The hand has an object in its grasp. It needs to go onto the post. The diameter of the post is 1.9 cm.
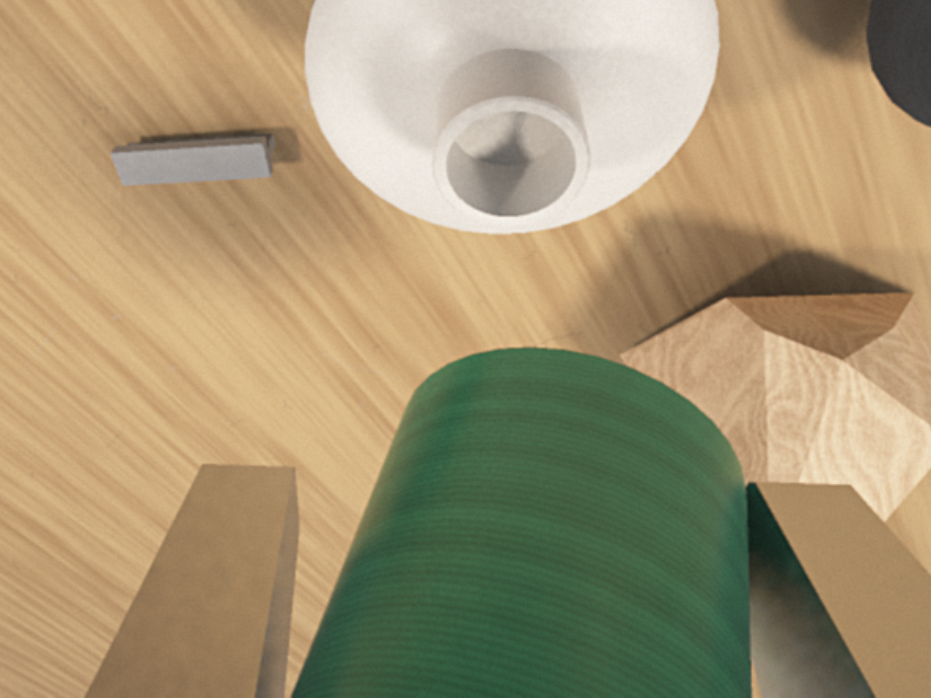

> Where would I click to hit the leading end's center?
(561, 469)
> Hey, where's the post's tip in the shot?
(510, 166)
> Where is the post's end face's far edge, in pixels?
(515, 227)
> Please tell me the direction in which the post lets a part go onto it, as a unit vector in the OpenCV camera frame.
[0.10, -0.63, 0.77]
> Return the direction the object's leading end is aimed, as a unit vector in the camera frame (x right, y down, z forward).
[0.33, -0.57, 0.76]
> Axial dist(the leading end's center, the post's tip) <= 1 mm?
No
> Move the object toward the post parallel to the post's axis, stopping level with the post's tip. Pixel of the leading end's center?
(529, 140)
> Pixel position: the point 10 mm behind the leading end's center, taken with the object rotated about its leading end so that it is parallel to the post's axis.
(574, 599)
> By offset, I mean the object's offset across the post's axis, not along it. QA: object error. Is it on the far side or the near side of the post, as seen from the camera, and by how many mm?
Near side, 3.5 mm
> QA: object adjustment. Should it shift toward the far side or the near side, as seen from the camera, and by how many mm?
Far side, 3.5 mm
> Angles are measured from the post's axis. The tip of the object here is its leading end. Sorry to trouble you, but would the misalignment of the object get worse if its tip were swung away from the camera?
Yes
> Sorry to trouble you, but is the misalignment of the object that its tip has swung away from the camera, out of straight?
Yes
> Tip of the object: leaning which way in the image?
Right
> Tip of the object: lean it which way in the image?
Left
